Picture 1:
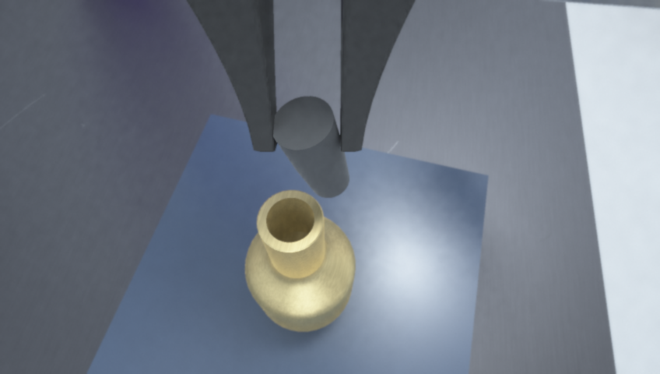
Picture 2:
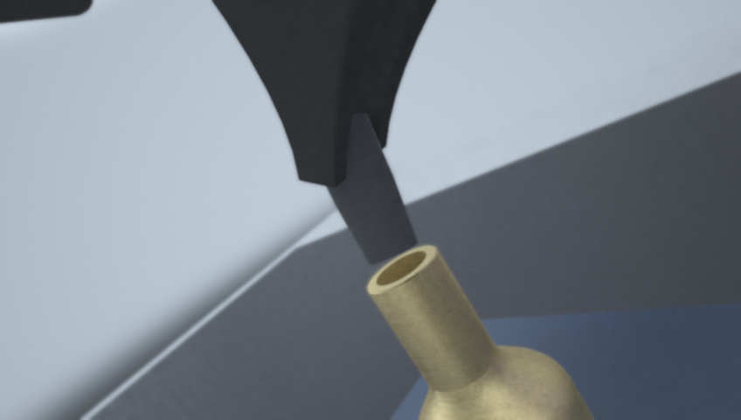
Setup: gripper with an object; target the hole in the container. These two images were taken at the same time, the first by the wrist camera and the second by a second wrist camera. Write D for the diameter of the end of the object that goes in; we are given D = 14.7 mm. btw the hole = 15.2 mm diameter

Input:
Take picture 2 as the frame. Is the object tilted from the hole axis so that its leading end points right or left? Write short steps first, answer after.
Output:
Leading end at (393, 253)
20 mm back along its center line: (356, 172)
If it were straight, that would be at (346, 178)
The difference has a component of 11.5 px right
At about 4.53 px/mm, that's 11.5 / 4.53 = 2.5 mm
Its upper end leans asin(2.5 / 20) = 7° that way, so its leading end points left
Answer: left

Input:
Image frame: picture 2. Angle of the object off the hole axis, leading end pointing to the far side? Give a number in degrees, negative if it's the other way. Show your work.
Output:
If it were straight, the object would be seen about 74° from end-on
It's seen about 84° from end-on
Its upper end leans 84 - 74 = 10° to the far side, so its leading end points to the near side
Answer: -10

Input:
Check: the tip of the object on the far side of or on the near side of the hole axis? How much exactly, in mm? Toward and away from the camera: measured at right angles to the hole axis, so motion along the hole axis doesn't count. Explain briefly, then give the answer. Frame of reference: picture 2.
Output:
Picture 2: leading end at (393, 253), hole at (401, 267)
Picture 1: leading end at (329, 179), hole at (290, 219)
Let g be the gap along the axis, d the offset away from picture 2's camera, and s the offset to the right in picture 2
s ≈ 0.3 mm
In picture 2 it looks 3.5 mm out along the axis: 0.95 g + 0.3 d = 3.5
In picture 1 it looks 14.4 mm across the axis (right is positive): -0.93 d - 0.38 s = 14.4
Solving: g = 8.6 mm, d = -15.6 mm
Answer: 15.6 mm to the near side
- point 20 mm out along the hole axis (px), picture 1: (284, 191)
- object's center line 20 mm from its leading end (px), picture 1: (313, 145)
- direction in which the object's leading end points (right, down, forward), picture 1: [0.22, 0.44, 0.87]
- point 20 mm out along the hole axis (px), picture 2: (360, 203)
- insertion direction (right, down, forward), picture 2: [0.52, 0.83, 0.17]
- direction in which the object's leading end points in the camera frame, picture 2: [0.42, 0.91, -0.01]
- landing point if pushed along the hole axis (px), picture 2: (413, 285)
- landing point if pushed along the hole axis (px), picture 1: (329, 192)

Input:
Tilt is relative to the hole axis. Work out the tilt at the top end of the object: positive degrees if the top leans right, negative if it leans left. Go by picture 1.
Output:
-12°

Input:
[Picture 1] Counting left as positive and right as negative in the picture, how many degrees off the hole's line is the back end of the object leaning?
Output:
12°

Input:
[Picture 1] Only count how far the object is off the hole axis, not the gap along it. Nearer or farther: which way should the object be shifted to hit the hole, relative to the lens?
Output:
Nearer

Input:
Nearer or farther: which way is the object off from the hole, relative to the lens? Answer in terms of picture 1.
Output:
Farther
